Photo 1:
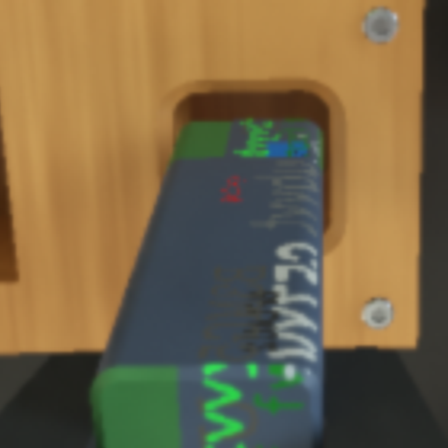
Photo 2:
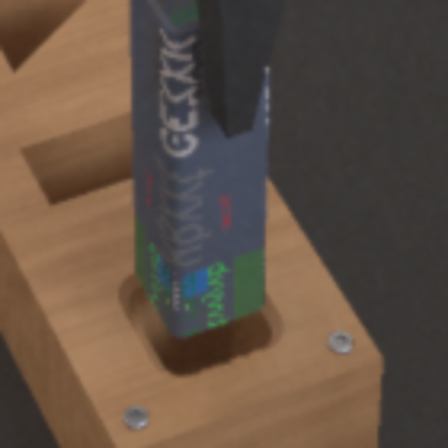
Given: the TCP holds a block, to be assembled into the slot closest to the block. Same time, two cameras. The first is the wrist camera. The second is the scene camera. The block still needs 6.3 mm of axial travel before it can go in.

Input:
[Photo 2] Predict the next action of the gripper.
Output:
It's lined up and straight, so slide it straight in.
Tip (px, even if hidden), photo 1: [251, 189]
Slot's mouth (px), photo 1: [252, 173]
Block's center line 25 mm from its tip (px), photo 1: [242, 254]
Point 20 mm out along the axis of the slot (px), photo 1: [246, 221]
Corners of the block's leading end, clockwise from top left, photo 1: [184, 126], [315, 124], [317, 249], [191, 251]
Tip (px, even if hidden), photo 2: [199, 288]
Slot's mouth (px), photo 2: [200, 310]
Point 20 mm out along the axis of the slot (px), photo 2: [200, 237]
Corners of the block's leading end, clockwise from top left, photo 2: [136, 270], [221, 240], [263, 307], [176, 339]
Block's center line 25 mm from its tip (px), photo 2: [199, 195]
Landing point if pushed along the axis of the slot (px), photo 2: [199, 311]
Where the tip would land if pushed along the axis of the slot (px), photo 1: [253, 175]
